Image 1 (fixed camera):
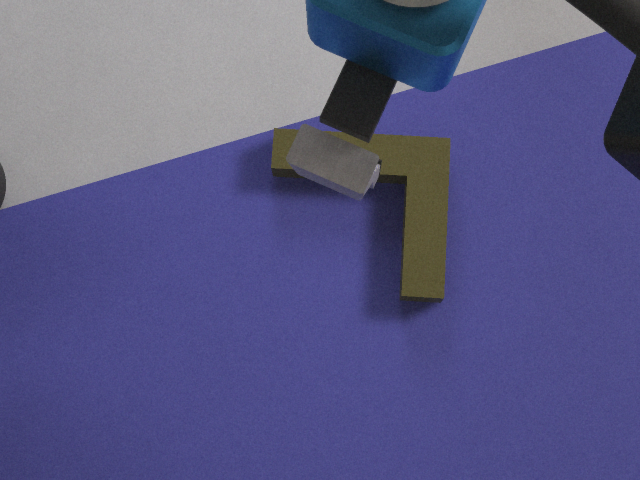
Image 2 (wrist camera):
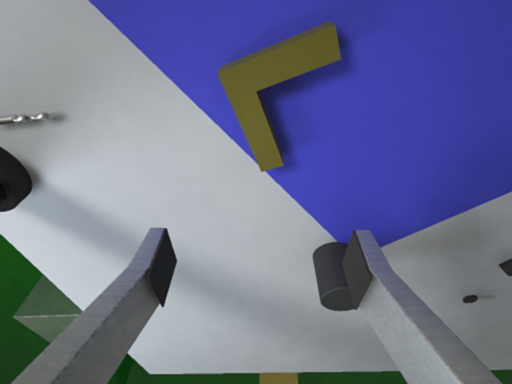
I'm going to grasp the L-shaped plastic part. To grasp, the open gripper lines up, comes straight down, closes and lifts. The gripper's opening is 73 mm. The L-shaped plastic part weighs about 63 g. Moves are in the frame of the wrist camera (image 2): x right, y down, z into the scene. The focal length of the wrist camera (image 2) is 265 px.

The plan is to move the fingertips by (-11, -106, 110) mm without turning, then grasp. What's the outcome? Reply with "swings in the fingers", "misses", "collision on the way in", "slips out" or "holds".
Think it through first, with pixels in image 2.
Open fingertips: (200, 91) and (288, 91)
Their height above the table: 6 mm
Way in: clear.
The fingers overlap it by 13 mm from their tips.
Width at the pads: 36 mm
Once gripped, the pads press on it about 15° from head-on.
Weight: about 63 g
Center of mass: (268, 96), 18 mm horizontally from the middle of where it's gripped
The pads can hold that.
Answer: holds

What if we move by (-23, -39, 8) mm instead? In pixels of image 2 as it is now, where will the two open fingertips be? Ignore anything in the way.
(125, 155) and (288, 156)

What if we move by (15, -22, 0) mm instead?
(208, 192) and (383, 194)

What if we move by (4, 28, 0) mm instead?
(183, 310) and (357, 313)

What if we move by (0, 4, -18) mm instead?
(156, 267) and (364, 270)
